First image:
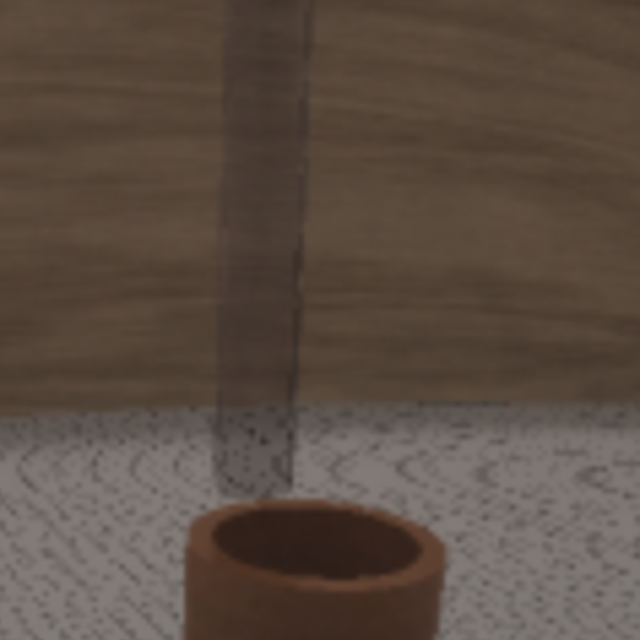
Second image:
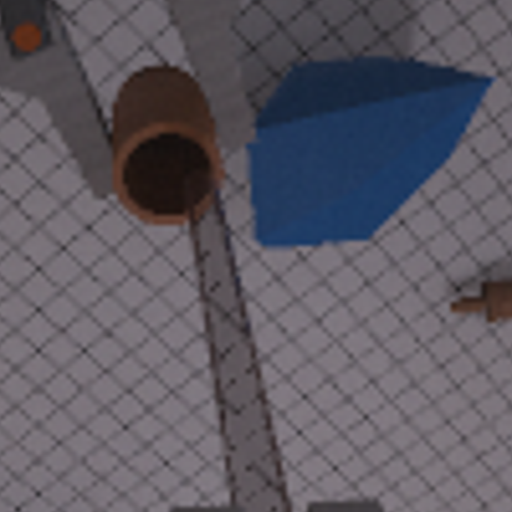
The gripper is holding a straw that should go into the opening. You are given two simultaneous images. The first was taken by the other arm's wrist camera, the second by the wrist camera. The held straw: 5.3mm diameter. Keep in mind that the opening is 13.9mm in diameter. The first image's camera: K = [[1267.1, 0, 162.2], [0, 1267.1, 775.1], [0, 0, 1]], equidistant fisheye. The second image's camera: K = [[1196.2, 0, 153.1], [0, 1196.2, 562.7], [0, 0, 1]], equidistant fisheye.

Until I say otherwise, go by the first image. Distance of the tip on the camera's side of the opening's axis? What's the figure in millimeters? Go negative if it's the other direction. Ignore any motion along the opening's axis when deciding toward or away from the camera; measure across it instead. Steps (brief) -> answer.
The first image: tip at (253, 486), opening at (317, 539)
The second image: tip at (200, 185), opening at (168, 175)
Let g be the gap along the axis, d the offset away from the first image's camera, and s the offset to the right in the first image
s ≈ -4.5 mm
In the first image it looks 3.2 mm out along the axis: 0.94 g + 0.34 d + 0.01 s = 3.2
In the second image it looks 2.0 mm out along the axis: 0.35 g + 0.93 d + 0.14 s = 2.0
Solving: g = 2.8 mm, d = 1.8 mm
Answer: -1.8
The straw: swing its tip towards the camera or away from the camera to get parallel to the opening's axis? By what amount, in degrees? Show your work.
If it were straight, the straw would be seen about 72° from end-on
It's seen about 70° from end-on
Its back end leans 72 - 70 = 2° towards the camera, so its tip points away from the camera
Answer: towards, 2 degrees
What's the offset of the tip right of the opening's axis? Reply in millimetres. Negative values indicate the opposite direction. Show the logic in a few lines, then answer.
Tip at (253, 486), opening at (317, 539)
Gap along the axis ≈ 2.8 mm
Pushed straight in, it lands at (251, 526)
Its miss has a component of 66.9 px left
Scale that way ≈ 14.99 px/mm
Offset = 66.9 / 14.99 = 4.5 mm
Answer: -4.5
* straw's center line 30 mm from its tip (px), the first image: (267, 29)
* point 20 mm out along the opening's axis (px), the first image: (337, 238)
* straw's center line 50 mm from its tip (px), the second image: (227, 323)
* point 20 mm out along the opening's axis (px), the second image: (173, 224)
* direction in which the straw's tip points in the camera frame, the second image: [-0.03, -0.60, 0.80]
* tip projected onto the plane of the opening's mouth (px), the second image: (199, 179)
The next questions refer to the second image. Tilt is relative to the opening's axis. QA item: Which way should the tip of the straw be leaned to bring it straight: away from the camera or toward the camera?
The tip should be leaned 2° toward the camera.
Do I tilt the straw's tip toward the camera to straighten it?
Yes.
